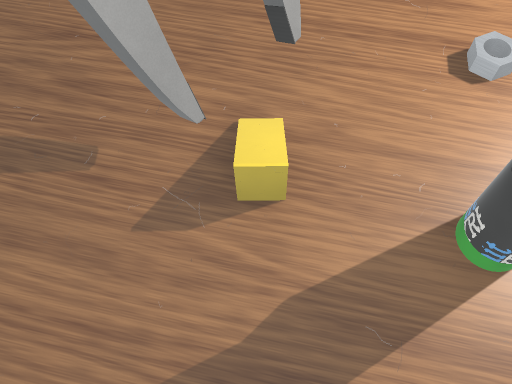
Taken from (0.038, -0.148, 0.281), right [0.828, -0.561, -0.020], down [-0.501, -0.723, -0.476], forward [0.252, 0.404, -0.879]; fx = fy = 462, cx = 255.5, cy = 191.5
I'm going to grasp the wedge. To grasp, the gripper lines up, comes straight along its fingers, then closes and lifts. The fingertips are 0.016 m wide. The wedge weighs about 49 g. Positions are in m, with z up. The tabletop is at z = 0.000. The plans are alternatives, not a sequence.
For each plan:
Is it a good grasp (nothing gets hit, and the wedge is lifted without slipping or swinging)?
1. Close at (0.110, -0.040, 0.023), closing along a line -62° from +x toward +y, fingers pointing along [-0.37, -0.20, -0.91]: No
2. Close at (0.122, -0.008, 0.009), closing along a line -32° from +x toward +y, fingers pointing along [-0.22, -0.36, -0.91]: Yes
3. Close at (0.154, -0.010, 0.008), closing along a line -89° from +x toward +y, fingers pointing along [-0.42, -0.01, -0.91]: No
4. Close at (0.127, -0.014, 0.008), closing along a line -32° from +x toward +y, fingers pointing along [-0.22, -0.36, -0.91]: Yes
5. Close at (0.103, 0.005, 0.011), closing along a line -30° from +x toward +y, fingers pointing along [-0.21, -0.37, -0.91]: No
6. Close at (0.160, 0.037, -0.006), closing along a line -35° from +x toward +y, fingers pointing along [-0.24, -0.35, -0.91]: No
